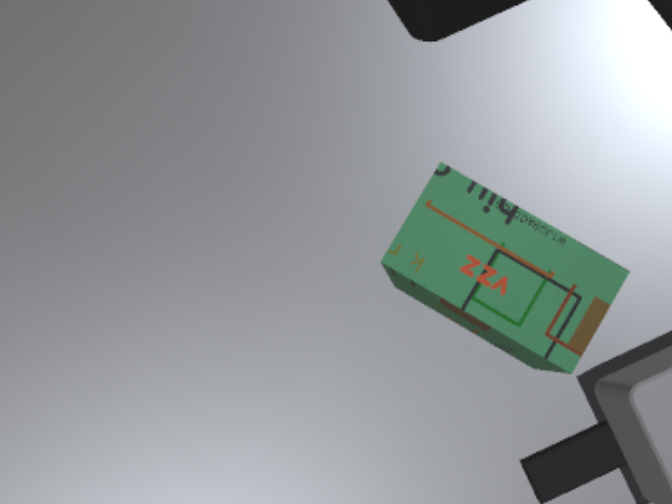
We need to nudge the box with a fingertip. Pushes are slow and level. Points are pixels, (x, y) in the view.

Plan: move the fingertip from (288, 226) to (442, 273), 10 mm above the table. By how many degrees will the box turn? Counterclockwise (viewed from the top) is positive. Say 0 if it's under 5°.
0
